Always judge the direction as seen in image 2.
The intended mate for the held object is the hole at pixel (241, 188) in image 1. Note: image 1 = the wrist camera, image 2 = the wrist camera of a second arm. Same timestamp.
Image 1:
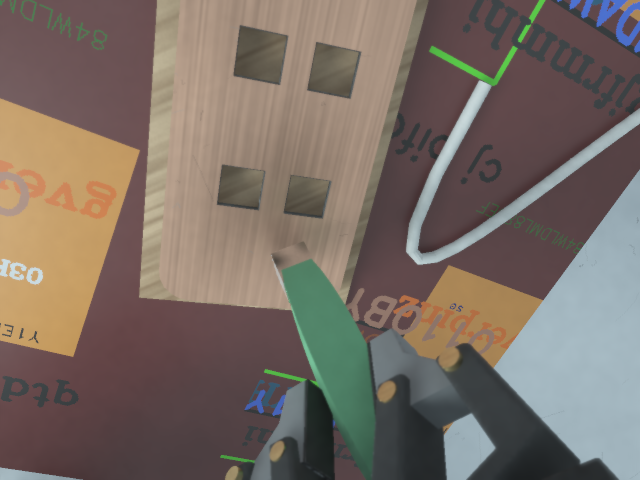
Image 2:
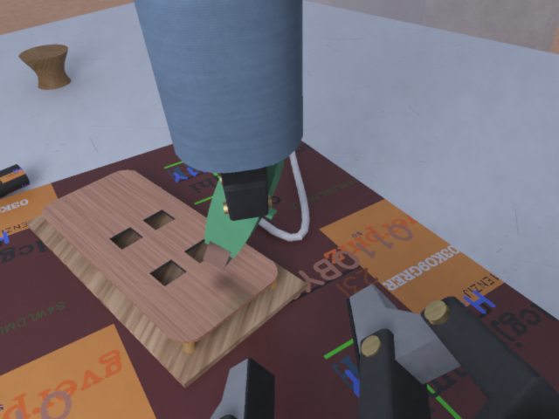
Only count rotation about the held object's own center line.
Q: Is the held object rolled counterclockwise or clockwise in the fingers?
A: clockwise
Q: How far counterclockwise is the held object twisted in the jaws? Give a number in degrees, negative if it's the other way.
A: -33.2
